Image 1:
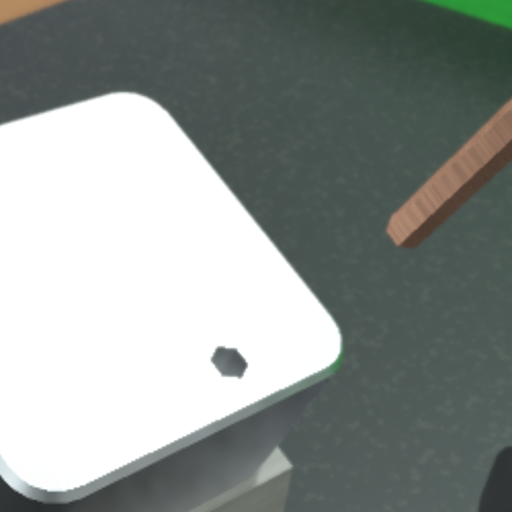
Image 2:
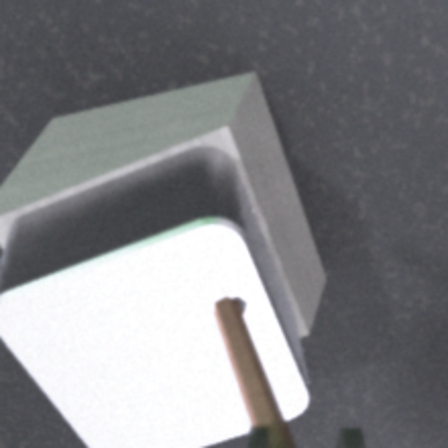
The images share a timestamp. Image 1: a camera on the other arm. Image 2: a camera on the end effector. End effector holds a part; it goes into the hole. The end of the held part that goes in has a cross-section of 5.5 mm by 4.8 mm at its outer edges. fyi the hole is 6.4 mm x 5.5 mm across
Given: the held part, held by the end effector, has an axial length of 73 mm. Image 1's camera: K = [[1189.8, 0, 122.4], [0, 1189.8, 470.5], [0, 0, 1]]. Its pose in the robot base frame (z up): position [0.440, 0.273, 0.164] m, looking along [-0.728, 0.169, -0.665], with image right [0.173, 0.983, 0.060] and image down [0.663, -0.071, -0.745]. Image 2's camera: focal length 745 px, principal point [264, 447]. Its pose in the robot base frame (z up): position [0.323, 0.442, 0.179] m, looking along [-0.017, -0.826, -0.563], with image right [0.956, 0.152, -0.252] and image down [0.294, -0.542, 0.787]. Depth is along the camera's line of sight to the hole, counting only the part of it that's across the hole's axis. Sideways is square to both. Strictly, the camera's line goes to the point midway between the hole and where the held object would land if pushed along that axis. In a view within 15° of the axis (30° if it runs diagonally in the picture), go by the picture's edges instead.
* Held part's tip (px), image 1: [401, 233]
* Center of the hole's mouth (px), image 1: [229, 362]
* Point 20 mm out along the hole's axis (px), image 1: [283, 278]
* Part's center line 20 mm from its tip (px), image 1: [494, 146]
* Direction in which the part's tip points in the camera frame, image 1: [-0.37, 0.37, 0.85]
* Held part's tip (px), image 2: [224, 306]
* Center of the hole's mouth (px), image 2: [235, 306]
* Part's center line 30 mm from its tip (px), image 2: [262, 408]
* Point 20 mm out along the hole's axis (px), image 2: [243, 364]
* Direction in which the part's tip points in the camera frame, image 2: [-0.24, -0.67, 0.70]
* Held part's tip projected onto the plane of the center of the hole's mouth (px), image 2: [216, 236]
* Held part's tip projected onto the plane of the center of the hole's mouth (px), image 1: [326, 336]
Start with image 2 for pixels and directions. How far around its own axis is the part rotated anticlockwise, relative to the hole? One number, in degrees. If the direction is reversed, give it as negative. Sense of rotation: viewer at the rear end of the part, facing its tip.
2
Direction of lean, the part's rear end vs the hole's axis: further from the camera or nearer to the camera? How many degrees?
Nearer, 3°
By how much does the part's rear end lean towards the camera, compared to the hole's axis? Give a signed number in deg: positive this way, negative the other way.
3
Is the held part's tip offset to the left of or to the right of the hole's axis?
Left
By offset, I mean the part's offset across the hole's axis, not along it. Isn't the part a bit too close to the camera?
Yes
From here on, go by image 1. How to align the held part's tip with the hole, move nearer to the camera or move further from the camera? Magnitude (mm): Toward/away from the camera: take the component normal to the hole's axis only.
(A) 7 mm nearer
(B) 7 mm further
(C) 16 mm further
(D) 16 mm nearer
D
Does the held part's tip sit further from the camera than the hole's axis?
Yes
